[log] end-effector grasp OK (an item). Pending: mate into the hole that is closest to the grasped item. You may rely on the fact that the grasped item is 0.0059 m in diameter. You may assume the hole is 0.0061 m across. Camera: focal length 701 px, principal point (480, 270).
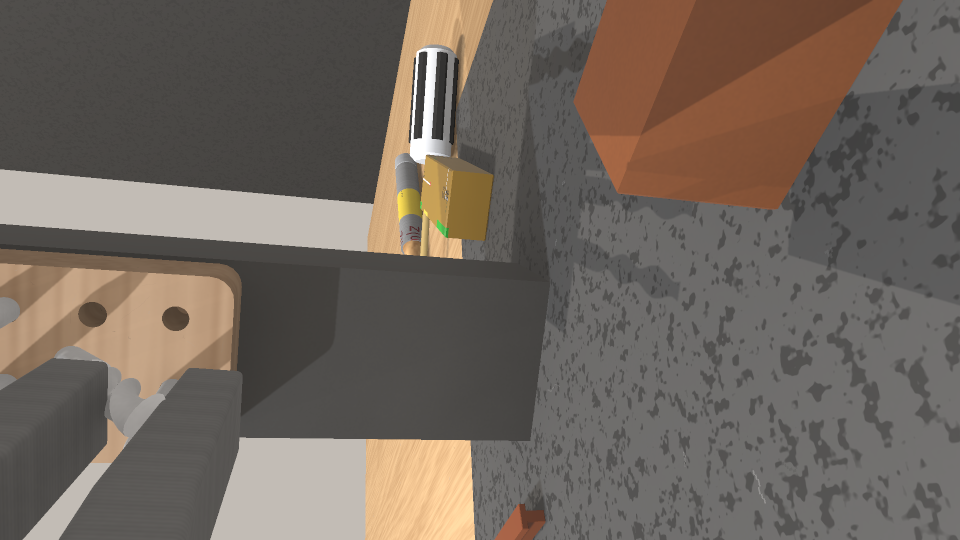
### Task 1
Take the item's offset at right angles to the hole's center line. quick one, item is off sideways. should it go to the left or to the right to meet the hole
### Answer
to the left
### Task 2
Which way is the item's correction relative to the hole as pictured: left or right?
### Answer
Left
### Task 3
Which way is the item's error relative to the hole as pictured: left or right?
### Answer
Right
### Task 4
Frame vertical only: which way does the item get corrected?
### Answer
Toward the top
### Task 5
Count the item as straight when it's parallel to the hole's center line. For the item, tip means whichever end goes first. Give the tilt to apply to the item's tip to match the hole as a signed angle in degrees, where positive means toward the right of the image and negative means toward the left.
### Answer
+23°
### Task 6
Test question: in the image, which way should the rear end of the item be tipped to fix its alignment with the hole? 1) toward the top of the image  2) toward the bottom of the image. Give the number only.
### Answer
2
